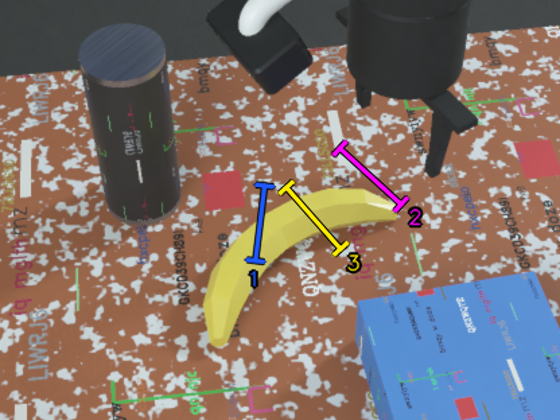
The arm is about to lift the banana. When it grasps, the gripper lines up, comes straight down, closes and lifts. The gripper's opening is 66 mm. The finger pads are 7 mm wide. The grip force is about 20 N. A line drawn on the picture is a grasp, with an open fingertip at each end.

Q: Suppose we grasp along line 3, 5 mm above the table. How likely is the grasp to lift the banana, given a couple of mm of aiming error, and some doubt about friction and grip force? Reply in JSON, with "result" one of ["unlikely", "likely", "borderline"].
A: {"result": "likely"}
